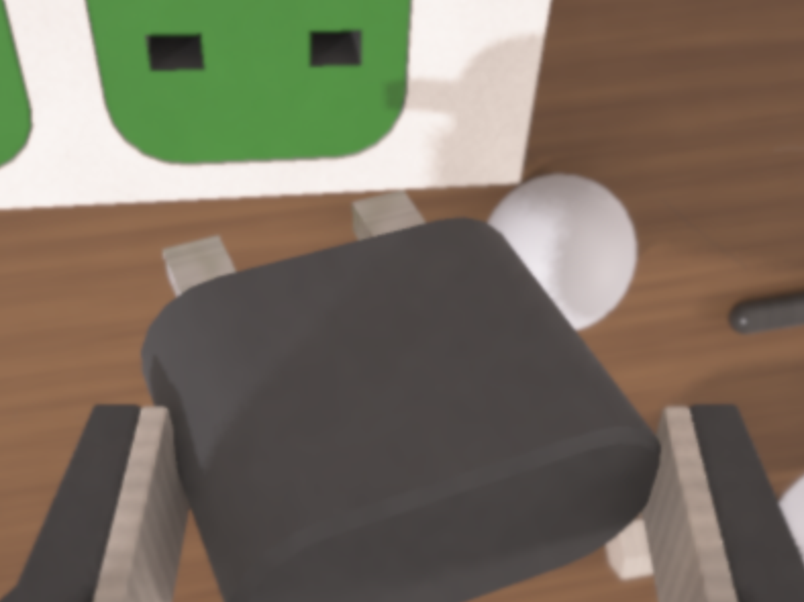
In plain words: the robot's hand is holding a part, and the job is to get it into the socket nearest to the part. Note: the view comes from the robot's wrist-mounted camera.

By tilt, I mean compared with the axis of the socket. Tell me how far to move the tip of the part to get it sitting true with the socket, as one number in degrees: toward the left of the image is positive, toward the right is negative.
-12°

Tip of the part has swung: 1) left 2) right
1

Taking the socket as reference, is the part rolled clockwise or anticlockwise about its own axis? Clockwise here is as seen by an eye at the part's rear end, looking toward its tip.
anticlockwise

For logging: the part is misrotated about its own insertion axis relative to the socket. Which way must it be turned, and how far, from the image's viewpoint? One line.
clockwise 4 degrees

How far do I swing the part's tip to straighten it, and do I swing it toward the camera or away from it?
2°, away from the camera

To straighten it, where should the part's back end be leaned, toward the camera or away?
It should be leaned toward the camera.

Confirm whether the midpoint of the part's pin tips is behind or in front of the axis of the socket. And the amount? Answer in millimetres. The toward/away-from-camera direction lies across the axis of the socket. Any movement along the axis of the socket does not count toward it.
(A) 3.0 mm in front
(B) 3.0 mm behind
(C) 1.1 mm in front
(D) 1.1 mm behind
D

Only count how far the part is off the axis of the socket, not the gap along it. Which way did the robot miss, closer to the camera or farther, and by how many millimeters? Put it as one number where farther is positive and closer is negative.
+1.1 mm

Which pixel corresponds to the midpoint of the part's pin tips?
(286, 230)

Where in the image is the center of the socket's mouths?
(256, 50)

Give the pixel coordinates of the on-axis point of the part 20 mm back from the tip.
(348, 343)

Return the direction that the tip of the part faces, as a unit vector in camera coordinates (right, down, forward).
[-0.39, -0.73, 0.57]

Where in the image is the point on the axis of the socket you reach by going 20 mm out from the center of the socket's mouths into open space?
(269, 127)

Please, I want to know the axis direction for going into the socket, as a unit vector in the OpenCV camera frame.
[-0.18, -0.76, 0.62]

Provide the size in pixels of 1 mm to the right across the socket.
7.3

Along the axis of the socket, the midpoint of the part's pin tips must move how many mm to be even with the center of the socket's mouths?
40.0 mm

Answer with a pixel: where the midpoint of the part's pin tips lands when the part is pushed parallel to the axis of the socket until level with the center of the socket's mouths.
(257, 58)

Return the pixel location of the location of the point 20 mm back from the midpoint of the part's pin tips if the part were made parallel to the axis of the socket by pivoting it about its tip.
(306, 349)
